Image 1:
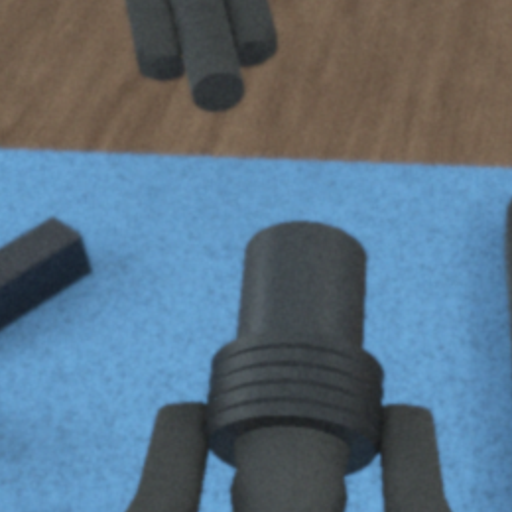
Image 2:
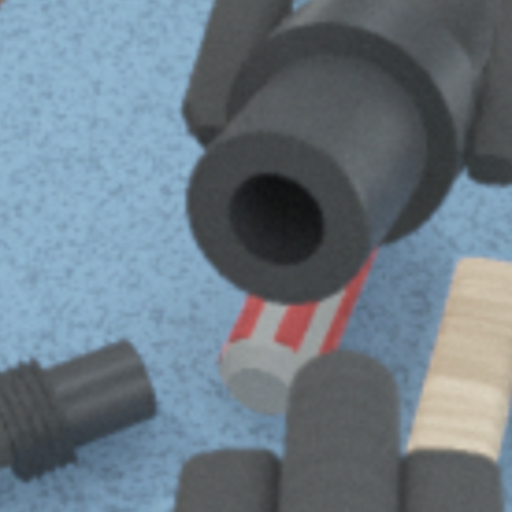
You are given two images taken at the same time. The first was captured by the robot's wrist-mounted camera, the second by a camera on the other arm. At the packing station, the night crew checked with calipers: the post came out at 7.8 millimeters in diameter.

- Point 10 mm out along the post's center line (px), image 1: (231, 146)
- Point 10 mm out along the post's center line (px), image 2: (347, 327)
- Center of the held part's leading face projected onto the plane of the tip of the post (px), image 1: (262, 90)
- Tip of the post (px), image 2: (344, 397)
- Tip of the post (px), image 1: (218, 93)
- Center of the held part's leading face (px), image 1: (305, 255)
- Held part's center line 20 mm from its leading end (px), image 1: (296, 391)
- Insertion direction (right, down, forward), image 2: [0.02, 0.56, -0.83]
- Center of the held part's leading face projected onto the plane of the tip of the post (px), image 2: (253, 409)
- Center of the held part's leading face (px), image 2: (276, 220)
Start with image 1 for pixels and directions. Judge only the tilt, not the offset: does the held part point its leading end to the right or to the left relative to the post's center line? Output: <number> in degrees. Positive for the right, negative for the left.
16
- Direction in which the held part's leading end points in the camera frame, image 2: [-0.25, 0.53, -0.81]
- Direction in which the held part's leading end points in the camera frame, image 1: [0.06, -0.90, 0.43]
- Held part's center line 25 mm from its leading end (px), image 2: (363, 109)
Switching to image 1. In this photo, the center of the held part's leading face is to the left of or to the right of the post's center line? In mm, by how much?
6.2 mm right
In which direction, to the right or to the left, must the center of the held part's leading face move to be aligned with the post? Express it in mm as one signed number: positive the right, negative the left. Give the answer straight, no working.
-6.2
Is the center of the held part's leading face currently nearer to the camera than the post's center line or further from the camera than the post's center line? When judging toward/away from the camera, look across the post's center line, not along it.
Further
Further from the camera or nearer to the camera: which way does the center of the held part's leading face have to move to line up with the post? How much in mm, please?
1.7 mm nearer
